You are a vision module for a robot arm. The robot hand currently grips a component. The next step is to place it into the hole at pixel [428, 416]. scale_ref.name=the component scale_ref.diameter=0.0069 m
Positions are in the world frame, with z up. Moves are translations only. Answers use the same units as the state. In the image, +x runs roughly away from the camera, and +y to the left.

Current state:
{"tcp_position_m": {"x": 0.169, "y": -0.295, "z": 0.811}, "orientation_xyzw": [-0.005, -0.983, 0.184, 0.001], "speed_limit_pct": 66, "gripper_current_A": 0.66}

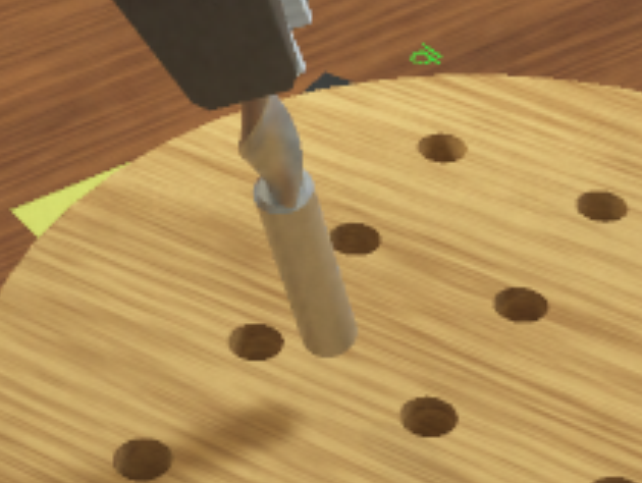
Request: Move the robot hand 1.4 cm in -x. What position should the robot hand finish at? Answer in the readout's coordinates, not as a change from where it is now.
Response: {"x": 0.155, "y": -0.295, "z": 0.811}
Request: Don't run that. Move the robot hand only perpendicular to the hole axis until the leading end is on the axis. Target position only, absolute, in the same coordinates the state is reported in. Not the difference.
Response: {"x": 0.169, "y": -0.308, "z": 0.811}
